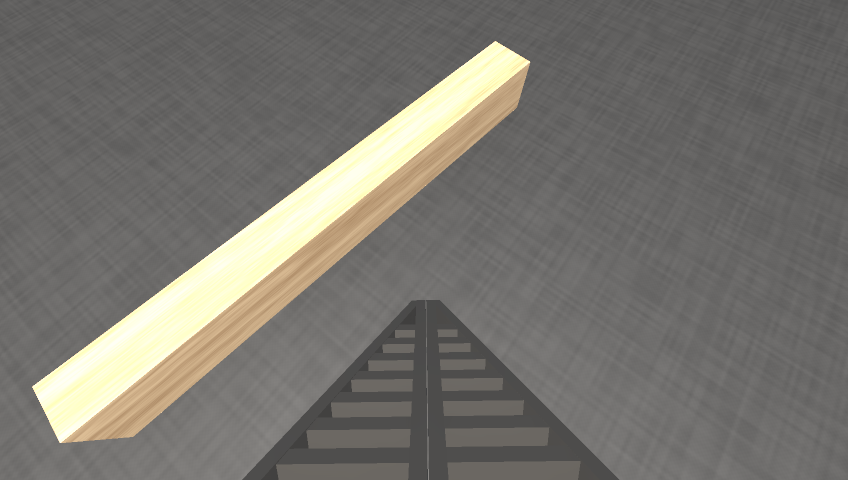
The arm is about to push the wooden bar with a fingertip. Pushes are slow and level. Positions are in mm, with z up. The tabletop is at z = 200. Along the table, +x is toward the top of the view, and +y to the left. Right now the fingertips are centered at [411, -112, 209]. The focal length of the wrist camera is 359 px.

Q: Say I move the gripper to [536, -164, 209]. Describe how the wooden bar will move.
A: It slides along with almost no turn.

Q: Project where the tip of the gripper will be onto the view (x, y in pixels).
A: [534, 58]
